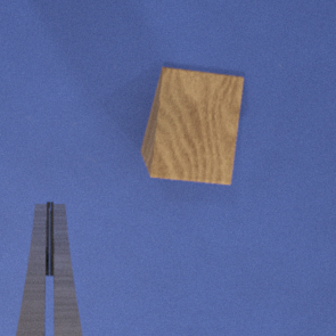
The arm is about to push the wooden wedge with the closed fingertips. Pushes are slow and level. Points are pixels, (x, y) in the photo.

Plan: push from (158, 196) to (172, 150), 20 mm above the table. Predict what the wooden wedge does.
It slides, and turns clockwise by about 10° (seen from above).

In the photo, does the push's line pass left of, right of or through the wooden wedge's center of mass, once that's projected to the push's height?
Left of it

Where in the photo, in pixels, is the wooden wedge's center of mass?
(190, 134)
